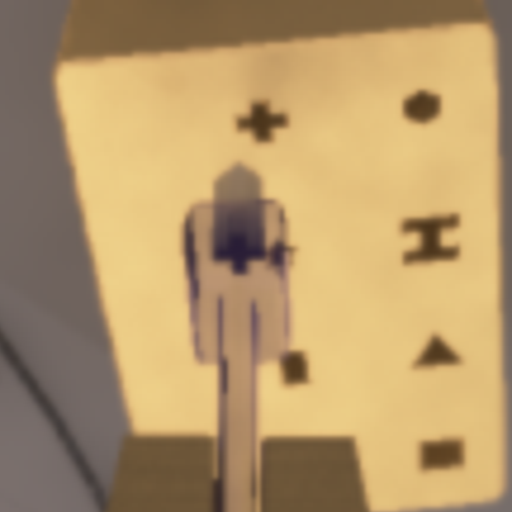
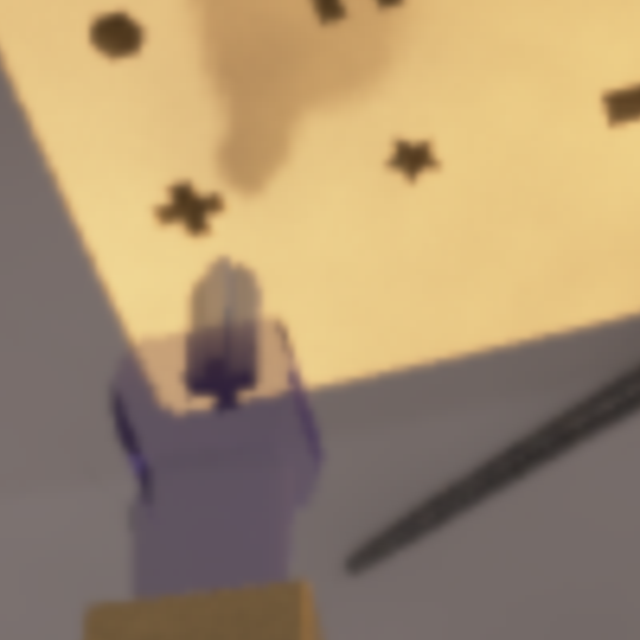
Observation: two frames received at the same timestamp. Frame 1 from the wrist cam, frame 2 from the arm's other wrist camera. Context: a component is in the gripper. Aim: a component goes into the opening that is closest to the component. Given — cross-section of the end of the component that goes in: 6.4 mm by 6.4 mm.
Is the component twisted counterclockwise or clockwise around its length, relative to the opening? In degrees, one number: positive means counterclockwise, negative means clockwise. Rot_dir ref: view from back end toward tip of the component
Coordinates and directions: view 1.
-3

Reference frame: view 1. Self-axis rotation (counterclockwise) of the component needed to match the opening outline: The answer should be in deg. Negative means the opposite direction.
+3

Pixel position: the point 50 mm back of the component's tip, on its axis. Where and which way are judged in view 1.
(238,456)

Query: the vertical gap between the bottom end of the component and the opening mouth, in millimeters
6.6 mm

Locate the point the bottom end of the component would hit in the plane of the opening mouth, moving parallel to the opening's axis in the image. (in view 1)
(239,144)

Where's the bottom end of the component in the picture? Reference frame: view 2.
(227,270)

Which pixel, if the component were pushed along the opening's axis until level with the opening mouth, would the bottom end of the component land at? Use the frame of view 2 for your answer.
(230,229)

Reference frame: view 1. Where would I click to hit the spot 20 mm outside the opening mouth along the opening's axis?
(261,213)

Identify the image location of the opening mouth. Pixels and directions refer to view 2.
(189,210)

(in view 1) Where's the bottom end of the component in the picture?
(238,173)

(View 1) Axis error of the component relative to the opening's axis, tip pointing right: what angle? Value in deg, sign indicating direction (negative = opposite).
-1

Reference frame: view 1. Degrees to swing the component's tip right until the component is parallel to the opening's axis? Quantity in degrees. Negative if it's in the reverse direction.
+1

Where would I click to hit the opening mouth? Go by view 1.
(261,123)

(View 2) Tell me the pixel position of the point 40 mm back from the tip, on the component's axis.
(209,571)

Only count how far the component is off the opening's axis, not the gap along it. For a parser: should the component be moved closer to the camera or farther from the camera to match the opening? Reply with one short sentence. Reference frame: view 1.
It should be moved closer to the camera.

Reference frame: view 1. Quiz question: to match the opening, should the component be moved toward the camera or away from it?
Toward it
